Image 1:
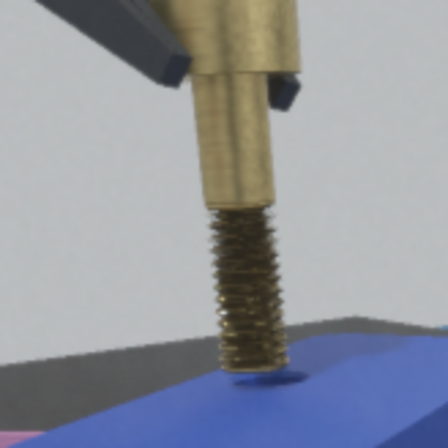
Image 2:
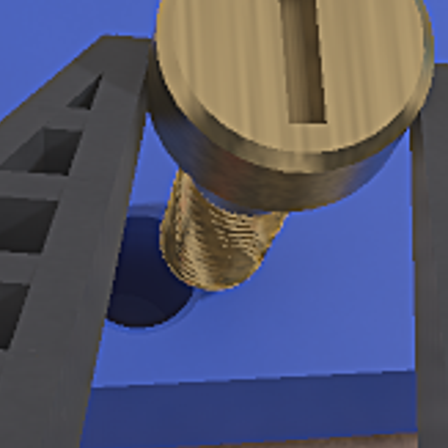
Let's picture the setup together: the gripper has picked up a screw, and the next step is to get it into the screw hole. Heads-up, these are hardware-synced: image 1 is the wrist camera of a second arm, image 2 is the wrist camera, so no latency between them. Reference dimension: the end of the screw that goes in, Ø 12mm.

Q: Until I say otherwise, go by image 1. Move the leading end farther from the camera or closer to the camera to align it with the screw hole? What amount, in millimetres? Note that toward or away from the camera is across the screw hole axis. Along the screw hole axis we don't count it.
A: 7.7 mm farther
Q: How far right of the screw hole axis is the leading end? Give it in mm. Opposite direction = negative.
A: -2.2
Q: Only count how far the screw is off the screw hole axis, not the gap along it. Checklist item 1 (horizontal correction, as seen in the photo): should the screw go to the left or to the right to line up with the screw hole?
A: Right
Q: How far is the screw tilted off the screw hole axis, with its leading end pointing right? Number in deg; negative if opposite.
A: 2
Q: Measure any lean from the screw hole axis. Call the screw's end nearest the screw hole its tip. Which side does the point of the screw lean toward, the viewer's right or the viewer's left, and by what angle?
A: The viewer's right, 2°
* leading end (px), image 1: (255, 368)
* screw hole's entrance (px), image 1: (268, 378)
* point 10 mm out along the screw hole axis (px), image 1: (265, 320)
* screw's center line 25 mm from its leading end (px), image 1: (240, 212)
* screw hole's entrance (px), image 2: (139, 268)
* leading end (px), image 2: (212, 240)
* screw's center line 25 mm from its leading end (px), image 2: (245, 162)
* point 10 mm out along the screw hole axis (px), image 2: (146, 239)
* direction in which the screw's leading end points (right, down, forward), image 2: [-0.23, 0.41, 0.88]
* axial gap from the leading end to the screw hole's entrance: 3.2 mm
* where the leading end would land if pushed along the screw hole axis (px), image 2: (209, 249)
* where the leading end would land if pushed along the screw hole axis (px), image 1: (256, 387)
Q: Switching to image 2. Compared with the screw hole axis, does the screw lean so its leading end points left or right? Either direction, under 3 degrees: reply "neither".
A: neither
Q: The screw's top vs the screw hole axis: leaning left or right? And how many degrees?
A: 1 degree right
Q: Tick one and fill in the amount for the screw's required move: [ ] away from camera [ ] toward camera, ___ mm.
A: Toward camera, 4.1 mm
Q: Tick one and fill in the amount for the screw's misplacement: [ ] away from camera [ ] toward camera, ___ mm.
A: Away from camera, 4.1 mm
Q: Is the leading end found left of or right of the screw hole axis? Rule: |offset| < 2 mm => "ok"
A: right
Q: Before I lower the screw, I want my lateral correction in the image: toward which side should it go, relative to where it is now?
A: The left.
